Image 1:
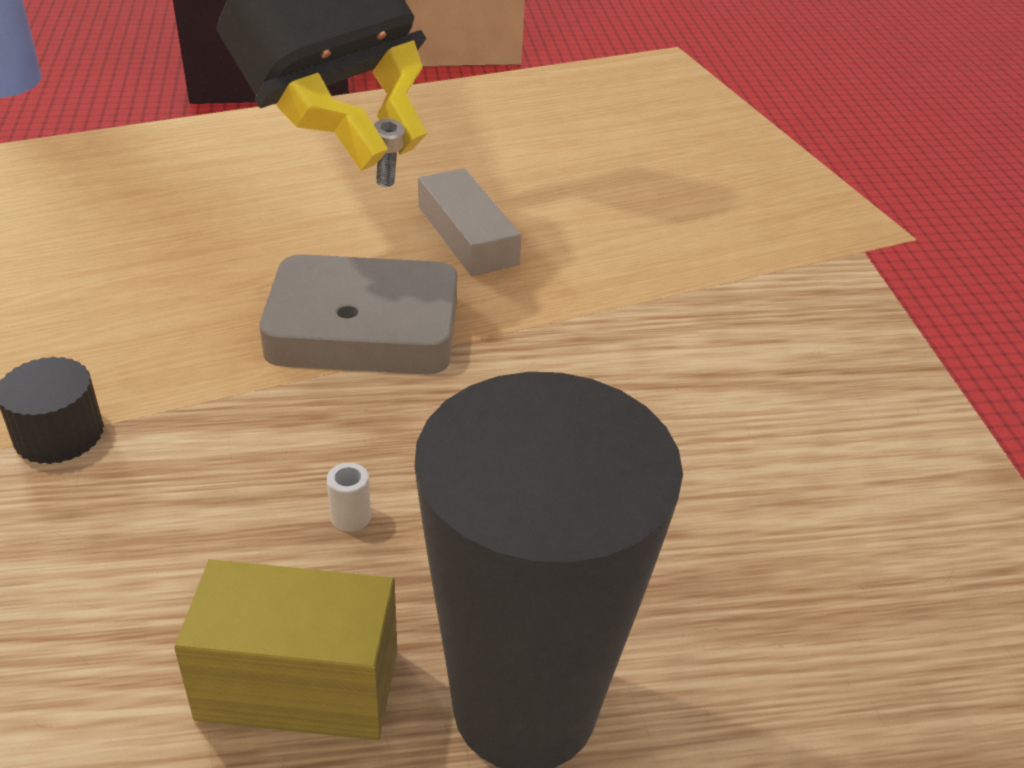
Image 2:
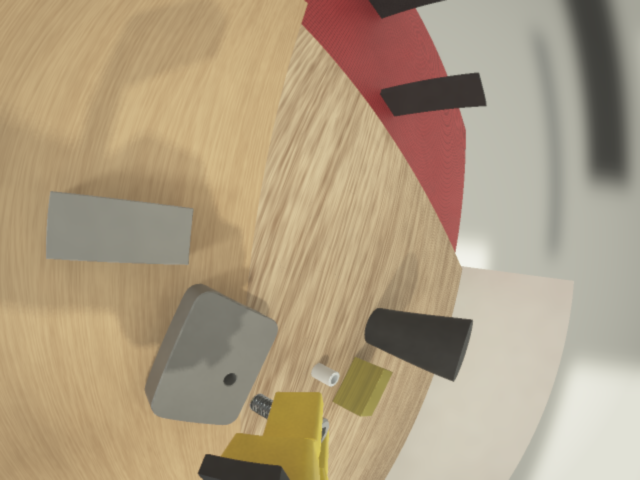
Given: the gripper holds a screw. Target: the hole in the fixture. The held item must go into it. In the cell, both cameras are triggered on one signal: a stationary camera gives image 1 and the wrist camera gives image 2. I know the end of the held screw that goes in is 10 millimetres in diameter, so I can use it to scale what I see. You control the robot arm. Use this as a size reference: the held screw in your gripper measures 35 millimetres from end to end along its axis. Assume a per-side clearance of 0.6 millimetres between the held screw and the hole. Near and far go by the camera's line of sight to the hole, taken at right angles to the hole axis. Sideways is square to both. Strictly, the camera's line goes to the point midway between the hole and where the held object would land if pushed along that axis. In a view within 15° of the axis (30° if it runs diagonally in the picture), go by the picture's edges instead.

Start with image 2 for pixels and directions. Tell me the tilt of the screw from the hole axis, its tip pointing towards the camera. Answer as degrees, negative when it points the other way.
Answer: 6
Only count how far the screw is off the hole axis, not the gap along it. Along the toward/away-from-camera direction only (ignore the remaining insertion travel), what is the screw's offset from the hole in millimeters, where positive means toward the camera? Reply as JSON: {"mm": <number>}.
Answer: {"mm": 36.6}
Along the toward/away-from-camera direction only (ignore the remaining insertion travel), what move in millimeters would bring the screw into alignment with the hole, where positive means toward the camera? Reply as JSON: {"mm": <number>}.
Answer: {"mm": -36.6}
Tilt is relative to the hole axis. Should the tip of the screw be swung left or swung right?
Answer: It should be swung right.
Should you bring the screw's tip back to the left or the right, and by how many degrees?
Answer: The right, 10°
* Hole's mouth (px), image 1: (347, 311)
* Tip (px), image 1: (385, 181)
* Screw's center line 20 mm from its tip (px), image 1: (387, 150)
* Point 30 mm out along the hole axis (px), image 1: (344, 264)
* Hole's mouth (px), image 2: (230, 379)
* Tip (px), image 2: (256, 401)
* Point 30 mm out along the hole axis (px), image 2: (253, 402)
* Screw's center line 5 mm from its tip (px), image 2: (264, 406)
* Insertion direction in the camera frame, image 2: [-0.74, -0.09, 0.67]
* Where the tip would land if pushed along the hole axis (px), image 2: (203, 348)
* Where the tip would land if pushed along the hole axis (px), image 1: (388, 278)
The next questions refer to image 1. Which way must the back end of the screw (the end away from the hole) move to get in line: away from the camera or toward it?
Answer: Away from the camera
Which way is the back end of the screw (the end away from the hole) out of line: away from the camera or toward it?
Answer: Toward it
